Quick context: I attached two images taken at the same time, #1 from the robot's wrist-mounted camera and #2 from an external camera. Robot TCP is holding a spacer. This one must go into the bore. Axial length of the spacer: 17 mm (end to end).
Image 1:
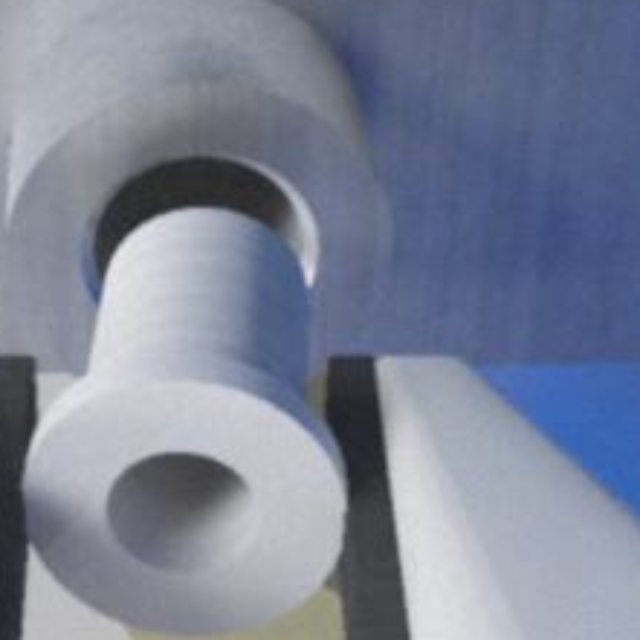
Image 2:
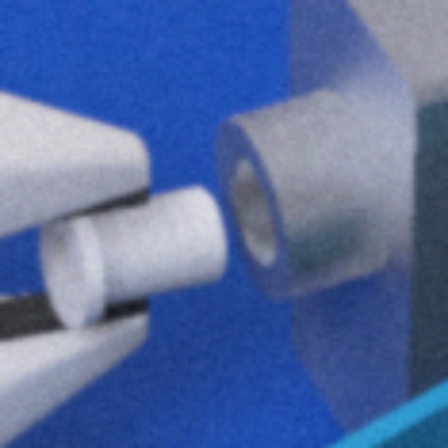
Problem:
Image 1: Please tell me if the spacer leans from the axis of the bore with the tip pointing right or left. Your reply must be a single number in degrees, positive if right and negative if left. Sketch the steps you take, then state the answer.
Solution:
Tip at [207, 295]
10 mm back along its center line: [193, 414]
If it were straight, that would be at [221, 416]
The difference has a component of 27.0 px left
At about 21.04 px/mm, that's 27.0 / 21.04 = 1.3 mm
Its back end leans asin(1.3 / 10) = 7° that way, so its tip points right
Final answer: 7

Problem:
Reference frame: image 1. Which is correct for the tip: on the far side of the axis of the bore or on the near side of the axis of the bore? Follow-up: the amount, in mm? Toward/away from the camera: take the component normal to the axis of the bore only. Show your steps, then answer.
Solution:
Image 1: tip at [207, 295], bore at [199, 254]
Image 2: tip at [206, 234], bore at [251, 210]
Let g be the gap along the axis, d the offset away from image 1's camera, and s the offset to the right in image 1
s ≈ 0.2 mm
In image 1 it looks 2.2 mm out along the axis: 0.55 g + 0.83 d = 2.2
In image 2 it looks 5.6 mm out along the axis: 0.96 g + 0.22 d + 0.18 s = 5.6
Solving: g = 6.1 mm, d = -1.4 mm
Final answer: near side, 1.4 mm

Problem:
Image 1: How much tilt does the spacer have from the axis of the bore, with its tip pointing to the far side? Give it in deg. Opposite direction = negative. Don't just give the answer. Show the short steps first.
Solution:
If it were straight, the spacer would be seen about 35° from end-on
It's seen about 34° from end-on
Its back end leans 35 - 34 = 1° to the near side, so its tip points to the far side
Final answer: 1

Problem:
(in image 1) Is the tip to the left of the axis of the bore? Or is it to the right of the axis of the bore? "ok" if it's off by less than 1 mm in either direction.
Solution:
ok
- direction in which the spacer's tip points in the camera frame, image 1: [0.08, -0.44, 0.90]
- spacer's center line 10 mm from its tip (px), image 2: [122, 251]
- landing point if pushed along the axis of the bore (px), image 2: [256, 218]
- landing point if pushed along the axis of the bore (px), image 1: [200, 232]

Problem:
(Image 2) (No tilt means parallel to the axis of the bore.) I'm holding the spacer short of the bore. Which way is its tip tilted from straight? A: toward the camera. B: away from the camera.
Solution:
B

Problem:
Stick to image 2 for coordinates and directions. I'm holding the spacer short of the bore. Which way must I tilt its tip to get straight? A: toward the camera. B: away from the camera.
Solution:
A
